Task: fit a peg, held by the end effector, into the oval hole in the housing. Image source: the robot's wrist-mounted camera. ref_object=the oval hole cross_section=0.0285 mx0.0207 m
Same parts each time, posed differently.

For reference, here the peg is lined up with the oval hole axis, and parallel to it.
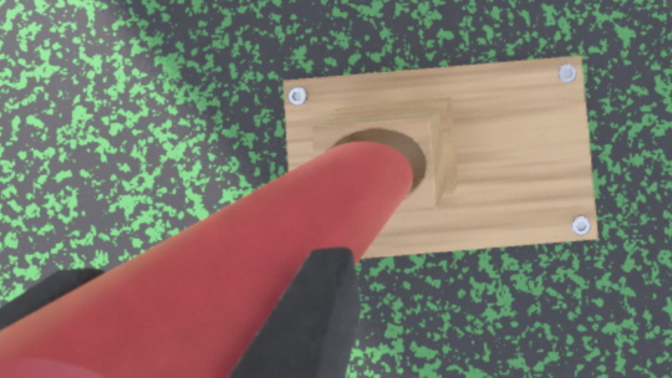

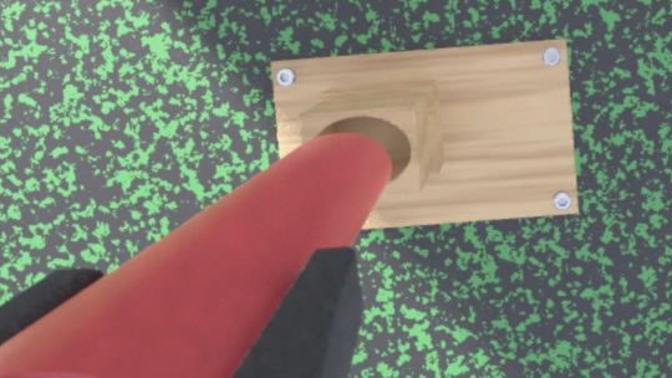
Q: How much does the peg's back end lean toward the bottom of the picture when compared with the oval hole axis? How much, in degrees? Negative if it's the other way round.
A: -4

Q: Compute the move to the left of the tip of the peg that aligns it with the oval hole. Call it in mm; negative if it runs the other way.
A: -0.5

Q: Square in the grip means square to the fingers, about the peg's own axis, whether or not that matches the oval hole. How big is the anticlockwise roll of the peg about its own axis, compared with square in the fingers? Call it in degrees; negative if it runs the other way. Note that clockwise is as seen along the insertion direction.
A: 0

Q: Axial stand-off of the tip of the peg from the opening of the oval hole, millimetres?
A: 15.4 mm

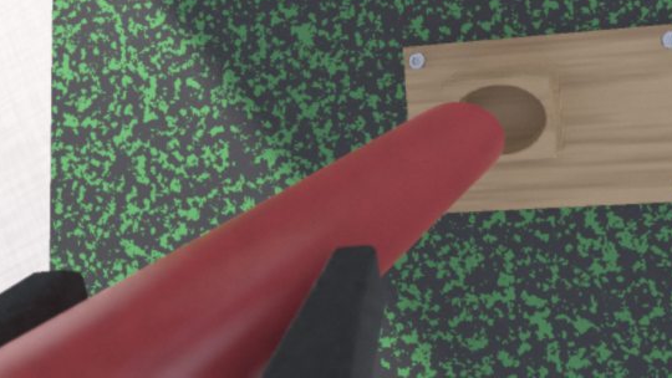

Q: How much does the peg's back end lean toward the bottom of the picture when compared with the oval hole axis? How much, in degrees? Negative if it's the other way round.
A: +9

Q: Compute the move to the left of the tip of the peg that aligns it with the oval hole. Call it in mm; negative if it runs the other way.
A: -6.0

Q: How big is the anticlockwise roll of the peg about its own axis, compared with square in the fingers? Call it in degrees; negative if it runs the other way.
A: +13

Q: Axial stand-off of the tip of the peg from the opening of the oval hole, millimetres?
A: Hard to tell from nearly end-on: probably 15 to 31 mm. A look from the side would settle it.

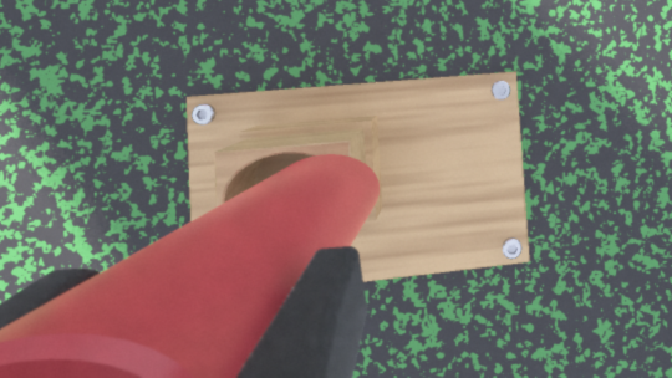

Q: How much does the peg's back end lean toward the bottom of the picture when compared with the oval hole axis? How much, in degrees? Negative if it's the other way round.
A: -2

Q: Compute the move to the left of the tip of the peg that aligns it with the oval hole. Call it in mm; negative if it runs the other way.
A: +9.9

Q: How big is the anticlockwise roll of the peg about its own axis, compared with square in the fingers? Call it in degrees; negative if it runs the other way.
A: 0

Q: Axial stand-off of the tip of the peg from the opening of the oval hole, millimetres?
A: 0.5 mm

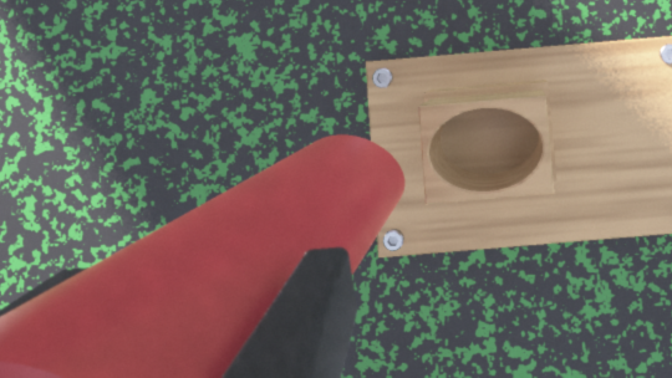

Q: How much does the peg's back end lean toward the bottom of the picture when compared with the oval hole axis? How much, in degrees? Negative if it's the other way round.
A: +2

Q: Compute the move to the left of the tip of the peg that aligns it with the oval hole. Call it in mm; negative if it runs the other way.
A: -32.7

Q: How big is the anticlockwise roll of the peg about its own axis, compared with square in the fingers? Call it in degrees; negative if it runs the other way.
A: -24

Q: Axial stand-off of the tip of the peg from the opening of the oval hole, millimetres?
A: Hard to tell from nearly end-on: probably 0 to 3 mm. A look from the side would settle it.

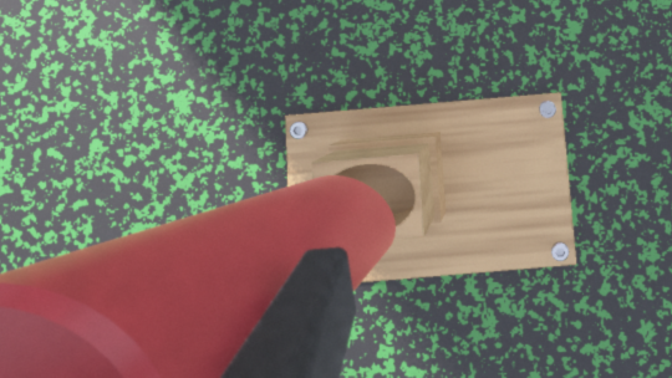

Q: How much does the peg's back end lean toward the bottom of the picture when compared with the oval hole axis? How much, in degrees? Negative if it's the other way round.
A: -7

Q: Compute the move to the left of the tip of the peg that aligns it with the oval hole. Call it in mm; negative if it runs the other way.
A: +2.4

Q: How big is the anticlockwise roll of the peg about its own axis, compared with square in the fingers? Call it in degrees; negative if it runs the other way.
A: -30

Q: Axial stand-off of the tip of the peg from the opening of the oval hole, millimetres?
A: 26.4 mm
